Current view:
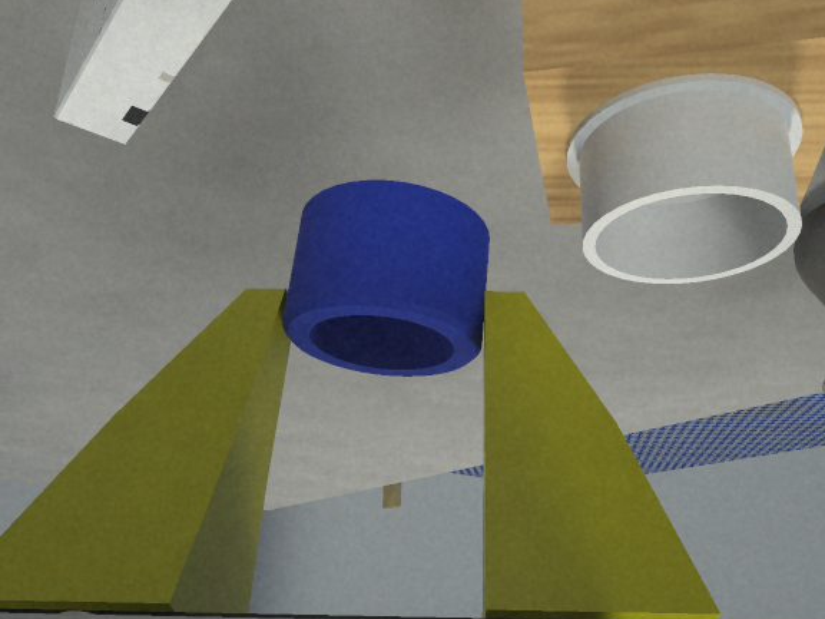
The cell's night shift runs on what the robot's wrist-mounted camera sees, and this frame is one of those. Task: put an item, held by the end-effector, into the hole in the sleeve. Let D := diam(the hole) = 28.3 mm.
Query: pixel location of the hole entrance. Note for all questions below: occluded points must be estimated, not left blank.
(688, 240)
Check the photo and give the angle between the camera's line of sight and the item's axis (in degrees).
61 degrees
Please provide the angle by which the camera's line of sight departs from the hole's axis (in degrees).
64 degrees
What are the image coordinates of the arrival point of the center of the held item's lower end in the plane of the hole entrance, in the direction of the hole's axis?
(396, 216)
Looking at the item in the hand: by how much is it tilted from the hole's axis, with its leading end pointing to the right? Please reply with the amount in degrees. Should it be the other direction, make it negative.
3
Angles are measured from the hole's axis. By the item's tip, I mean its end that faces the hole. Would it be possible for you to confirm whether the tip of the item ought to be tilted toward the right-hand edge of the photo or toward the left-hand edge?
It ought to be tilted toward the left-hand edge.
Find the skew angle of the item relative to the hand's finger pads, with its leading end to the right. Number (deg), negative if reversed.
3
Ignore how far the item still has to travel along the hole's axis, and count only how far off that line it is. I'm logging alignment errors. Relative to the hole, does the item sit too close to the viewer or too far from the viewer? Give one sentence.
It sits too close to the viewer.
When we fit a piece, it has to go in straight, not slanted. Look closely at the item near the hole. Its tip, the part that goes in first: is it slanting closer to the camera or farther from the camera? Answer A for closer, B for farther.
B
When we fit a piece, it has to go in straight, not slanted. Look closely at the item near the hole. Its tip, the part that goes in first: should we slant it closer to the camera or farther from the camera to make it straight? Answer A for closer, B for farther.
A
